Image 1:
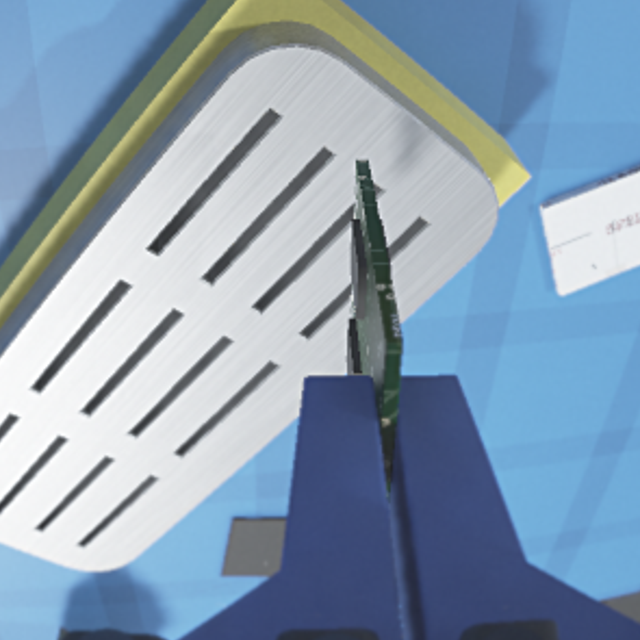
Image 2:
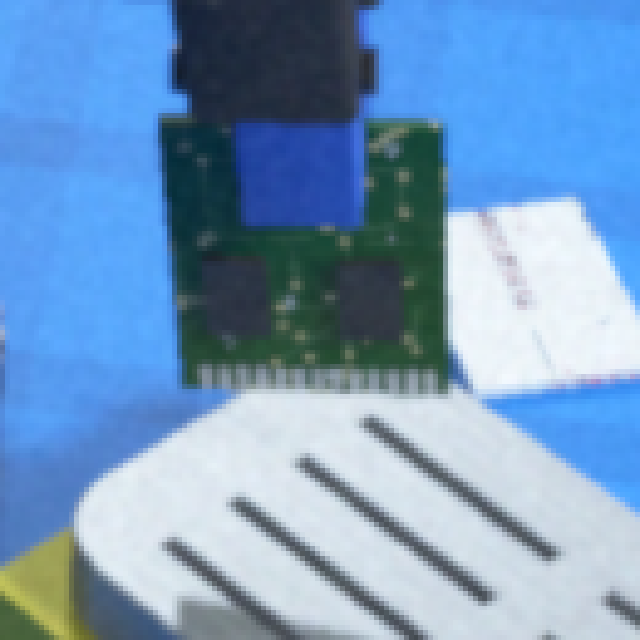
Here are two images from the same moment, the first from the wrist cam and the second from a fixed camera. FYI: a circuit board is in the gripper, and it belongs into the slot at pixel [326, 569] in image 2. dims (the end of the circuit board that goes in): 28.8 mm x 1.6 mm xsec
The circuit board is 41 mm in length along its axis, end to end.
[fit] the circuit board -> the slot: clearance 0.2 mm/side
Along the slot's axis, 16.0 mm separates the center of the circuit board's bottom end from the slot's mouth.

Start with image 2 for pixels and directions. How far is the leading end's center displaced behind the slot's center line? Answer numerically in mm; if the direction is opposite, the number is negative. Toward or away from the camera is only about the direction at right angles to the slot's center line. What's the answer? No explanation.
10.8
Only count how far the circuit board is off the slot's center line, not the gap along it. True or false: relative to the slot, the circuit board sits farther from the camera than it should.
True
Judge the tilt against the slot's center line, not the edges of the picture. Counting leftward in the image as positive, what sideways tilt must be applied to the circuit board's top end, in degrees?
-6.8°
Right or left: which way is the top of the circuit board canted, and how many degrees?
Left, 6.8 degrees
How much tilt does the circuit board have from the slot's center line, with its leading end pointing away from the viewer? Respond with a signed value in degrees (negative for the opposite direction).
8.2
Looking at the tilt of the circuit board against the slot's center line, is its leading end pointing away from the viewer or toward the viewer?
Away
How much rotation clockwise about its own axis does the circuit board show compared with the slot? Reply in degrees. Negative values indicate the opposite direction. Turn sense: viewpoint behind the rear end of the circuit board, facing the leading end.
-40.7
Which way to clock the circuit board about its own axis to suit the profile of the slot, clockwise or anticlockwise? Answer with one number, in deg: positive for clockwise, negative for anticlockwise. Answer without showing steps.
40.7
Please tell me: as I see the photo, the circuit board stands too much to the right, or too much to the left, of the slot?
Too much to the left
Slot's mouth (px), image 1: (265, 219)
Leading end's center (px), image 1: (358, 257)
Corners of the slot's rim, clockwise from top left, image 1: (324, 147), (334, 155), (211, 285), (201, 279)
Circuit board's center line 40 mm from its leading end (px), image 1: (383, 463)
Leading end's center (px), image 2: (315, 388)
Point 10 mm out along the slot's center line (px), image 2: (335, 501)
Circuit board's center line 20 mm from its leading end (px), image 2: (308, 261)
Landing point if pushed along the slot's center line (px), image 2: (301, 497)
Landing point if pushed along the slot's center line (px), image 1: (336, 195)
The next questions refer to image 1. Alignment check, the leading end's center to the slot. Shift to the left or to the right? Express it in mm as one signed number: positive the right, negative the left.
-11.4
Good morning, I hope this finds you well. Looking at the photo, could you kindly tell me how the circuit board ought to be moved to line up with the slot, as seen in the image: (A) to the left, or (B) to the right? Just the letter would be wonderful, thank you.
A
